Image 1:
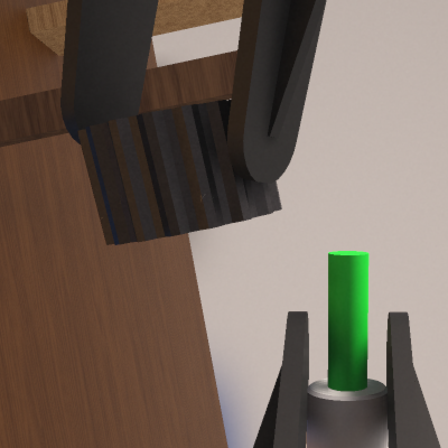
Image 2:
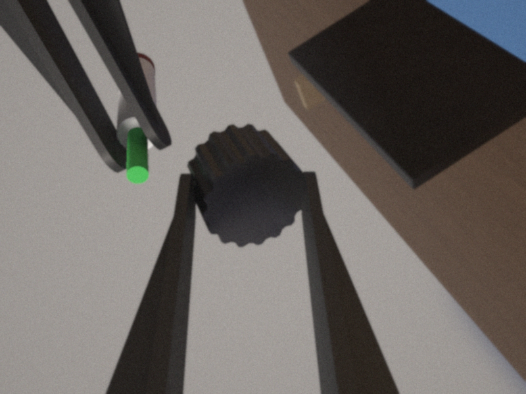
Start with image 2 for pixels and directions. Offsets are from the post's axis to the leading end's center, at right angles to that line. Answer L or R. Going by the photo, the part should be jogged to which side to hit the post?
L
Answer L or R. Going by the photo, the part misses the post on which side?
R
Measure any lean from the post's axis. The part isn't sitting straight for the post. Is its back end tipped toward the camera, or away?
Toward
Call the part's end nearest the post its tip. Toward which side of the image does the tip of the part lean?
Left
